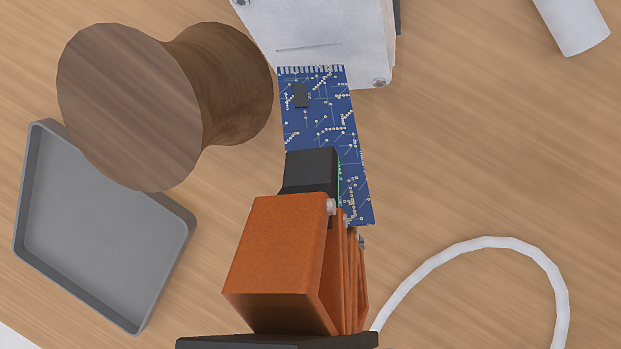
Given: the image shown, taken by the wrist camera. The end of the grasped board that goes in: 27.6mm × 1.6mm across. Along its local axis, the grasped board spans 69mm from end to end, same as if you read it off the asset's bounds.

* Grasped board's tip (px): (310, 66)
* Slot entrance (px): (308, 47)
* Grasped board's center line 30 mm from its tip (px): (319, 128)
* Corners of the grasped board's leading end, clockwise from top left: (276, 66), (343, 63), (342, 66), (276, 69)
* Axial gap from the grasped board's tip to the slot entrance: 4.9 mm
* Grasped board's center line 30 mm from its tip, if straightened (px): (302, 132)
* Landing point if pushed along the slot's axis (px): (311, 56)
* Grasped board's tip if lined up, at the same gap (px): (307, 58)

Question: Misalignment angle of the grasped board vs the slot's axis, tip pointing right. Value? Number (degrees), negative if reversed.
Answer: -12

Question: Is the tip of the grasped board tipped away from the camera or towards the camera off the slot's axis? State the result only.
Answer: Away

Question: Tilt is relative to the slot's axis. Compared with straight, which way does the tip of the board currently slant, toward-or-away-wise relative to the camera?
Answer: Away from the camera

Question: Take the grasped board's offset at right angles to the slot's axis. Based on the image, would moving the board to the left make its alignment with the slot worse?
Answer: No

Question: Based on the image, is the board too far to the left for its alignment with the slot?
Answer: No

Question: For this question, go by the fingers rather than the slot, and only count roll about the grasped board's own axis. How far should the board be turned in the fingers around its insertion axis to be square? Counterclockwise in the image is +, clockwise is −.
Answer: 22°

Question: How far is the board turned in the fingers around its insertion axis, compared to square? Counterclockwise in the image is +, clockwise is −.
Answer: -22°

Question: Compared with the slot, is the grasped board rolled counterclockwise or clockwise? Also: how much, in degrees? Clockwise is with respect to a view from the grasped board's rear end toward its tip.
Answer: Clockwise, 21°

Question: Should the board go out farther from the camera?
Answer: No

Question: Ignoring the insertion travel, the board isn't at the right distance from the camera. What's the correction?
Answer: Bring it closer to the camera.
